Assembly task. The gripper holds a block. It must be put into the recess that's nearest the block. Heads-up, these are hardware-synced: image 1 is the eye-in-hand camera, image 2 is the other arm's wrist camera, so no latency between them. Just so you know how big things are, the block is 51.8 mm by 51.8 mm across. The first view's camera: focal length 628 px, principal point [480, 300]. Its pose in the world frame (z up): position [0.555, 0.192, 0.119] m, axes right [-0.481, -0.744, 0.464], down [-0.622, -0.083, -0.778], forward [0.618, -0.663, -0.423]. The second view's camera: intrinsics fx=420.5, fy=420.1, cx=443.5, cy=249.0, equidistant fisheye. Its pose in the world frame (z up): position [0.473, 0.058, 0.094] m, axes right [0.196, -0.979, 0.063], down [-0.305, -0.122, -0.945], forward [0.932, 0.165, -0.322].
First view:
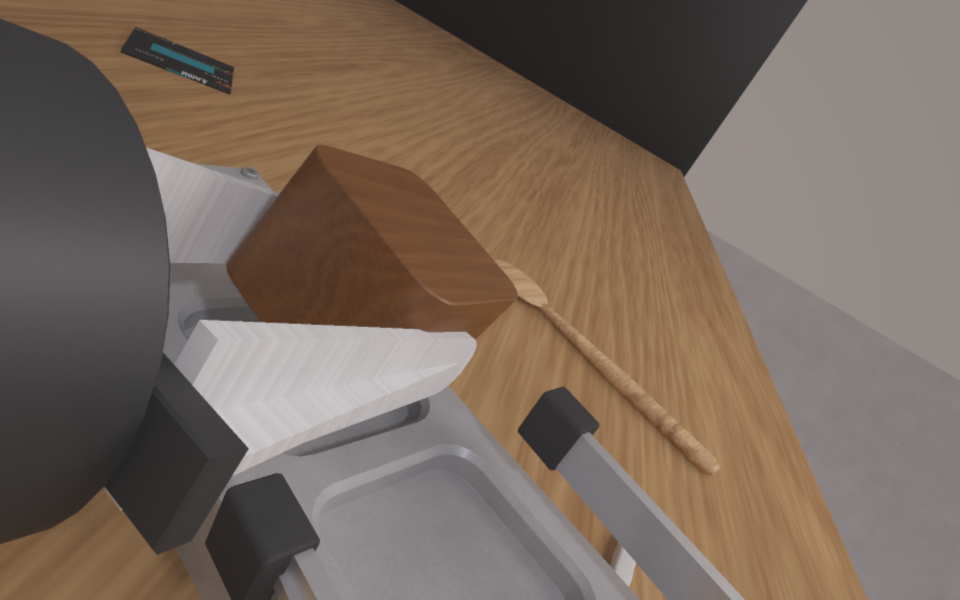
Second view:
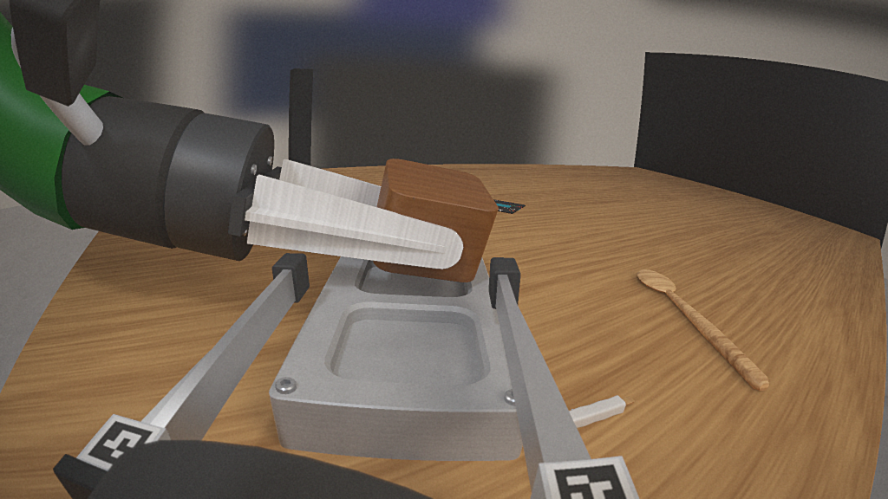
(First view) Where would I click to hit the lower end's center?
[336, 327]

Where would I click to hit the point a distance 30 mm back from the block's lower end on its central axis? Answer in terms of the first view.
[404, 251]

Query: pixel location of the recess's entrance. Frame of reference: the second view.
[414, 272]

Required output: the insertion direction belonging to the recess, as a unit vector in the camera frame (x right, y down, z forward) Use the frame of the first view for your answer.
[-0.46, 0.78, 0.42]

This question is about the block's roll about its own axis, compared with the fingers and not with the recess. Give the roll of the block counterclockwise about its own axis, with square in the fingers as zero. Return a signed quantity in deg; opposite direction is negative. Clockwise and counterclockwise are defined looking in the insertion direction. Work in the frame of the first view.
1

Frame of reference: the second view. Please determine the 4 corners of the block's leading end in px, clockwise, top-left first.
[372, 221], [458, 235], [477, 285], [372, 270]

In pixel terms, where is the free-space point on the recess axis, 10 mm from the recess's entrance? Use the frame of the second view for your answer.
[415, 254]

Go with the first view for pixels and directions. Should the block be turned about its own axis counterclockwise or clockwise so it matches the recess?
Clockwise

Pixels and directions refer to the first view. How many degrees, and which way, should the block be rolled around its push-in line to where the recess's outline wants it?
9° clockwise.

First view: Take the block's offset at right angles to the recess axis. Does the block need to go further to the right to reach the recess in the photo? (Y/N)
N

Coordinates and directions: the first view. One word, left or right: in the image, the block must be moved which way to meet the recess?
left

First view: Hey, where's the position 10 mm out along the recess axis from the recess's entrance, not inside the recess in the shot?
[324, 334]

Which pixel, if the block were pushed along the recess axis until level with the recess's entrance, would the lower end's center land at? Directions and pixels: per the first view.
[320, 359]

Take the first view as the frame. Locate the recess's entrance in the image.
[311, 361]

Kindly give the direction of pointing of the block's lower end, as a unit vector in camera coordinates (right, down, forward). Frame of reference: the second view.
[-0.25, 0.86, 0.45]

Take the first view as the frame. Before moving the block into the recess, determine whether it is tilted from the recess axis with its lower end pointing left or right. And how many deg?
Left, 14 degrees

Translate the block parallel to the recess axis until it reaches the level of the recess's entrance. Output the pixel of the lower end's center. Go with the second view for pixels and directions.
[420, 272]

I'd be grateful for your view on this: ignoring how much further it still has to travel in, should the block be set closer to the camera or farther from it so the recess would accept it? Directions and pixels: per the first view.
closer

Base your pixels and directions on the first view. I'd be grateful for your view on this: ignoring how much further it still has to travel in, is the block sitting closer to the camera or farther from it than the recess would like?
farther

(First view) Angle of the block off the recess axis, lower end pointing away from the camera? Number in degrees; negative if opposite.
-2

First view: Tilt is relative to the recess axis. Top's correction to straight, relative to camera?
2° toward the camera.

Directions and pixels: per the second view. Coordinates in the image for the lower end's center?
[421, 250]

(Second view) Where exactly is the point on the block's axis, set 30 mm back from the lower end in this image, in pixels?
[435, 199]
